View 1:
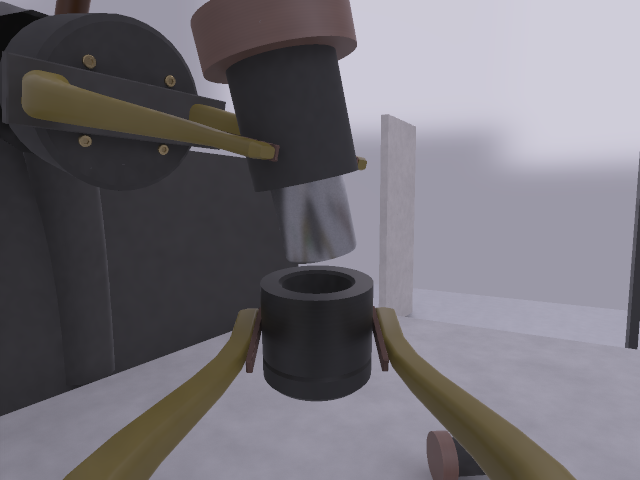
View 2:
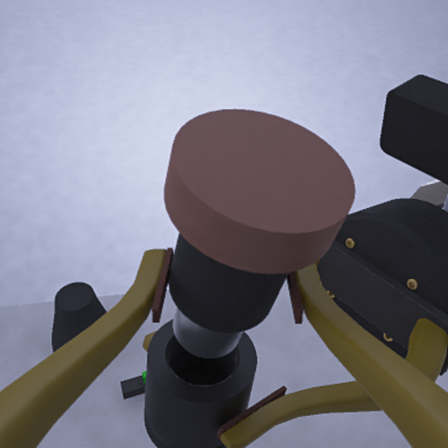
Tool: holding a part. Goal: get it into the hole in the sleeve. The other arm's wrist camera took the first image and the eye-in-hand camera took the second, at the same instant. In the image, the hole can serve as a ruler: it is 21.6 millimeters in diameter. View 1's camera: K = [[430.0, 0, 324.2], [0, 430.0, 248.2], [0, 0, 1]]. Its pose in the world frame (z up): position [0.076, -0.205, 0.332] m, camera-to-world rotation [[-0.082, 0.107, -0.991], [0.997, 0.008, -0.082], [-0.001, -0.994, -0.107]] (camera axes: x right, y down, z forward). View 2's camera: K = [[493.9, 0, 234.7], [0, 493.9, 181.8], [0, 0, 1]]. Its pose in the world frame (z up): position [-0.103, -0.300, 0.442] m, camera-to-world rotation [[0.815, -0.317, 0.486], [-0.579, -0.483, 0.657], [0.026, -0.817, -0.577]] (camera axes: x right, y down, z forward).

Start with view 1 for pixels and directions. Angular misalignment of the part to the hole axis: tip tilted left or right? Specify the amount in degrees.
Right, 12°
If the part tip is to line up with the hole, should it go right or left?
Left
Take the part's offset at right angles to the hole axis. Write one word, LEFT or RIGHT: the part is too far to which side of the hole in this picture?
RIGHT
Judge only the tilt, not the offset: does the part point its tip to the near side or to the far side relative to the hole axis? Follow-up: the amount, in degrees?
Near side, 2°
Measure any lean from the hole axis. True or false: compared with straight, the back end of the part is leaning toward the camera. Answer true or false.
false
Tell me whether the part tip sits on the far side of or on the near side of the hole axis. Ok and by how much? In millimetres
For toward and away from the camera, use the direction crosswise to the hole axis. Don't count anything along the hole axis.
Near side, 1.7 mm
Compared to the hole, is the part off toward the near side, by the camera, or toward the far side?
Toward the near side, 1.7 mm.
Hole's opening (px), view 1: (316, 280)
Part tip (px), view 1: (322, 253)
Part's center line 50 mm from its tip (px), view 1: (284, 79)
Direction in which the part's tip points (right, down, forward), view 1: [0.20, 0.96, 0.20]
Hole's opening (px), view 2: (202, 353)
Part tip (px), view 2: (206, 327)
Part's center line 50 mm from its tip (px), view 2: (246, 215)
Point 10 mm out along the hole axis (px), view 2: (205, 331)
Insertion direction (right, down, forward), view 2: [-0.13, 0.86, 0.50]
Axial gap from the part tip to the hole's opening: 9.1 mm
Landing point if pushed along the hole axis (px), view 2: (203, 348)
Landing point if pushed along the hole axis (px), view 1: (322, 282)
